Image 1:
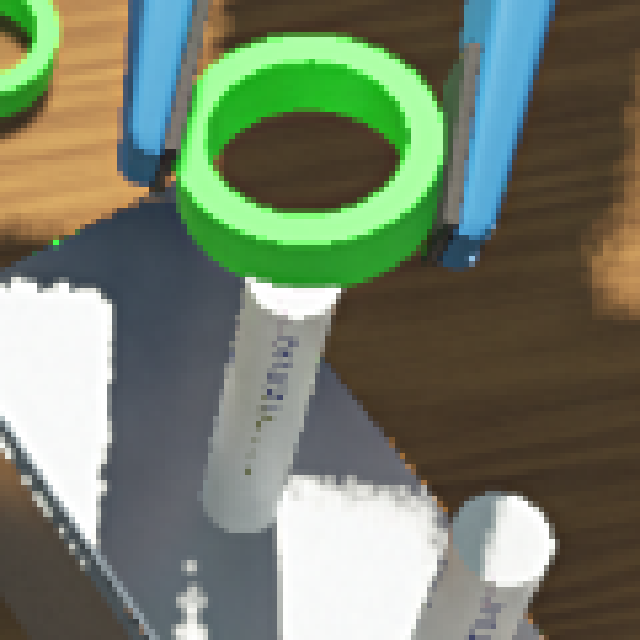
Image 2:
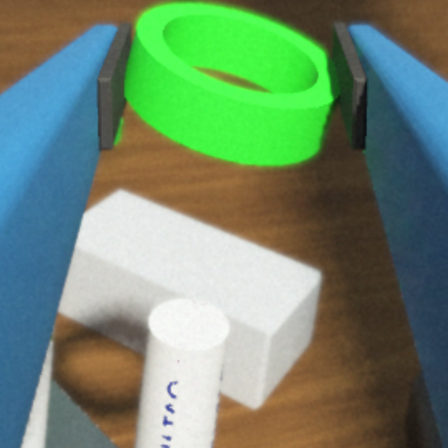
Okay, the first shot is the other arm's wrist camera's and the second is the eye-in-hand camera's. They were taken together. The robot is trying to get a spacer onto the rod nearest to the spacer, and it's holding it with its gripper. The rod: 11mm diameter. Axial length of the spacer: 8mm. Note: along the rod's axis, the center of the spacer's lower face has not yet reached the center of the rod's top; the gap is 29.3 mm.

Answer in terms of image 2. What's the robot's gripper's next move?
Swing the spacer's top 9.4 degrees to the left and 3.3 degrees further from the camera, pivoting on its leading end. Shift the spacer 6.9 mm nearer to the camera. Then slide it straight on.
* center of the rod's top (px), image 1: [293, 276]
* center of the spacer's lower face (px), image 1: [308, 185]
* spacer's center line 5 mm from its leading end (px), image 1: [307, 156]
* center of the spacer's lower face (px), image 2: [223, 106]
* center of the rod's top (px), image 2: [189, 323]
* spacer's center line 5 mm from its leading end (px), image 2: [233, 74]
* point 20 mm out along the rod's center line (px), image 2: [205, 191]
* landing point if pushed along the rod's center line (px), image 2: [199, 294]
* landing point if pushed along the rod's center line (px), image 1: [275, 323]
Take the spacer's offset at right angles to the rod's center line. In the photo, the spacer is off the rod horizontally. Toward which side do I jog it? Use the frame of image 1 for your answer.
The right side
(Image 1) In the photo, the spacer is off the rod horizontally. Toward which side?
The left side
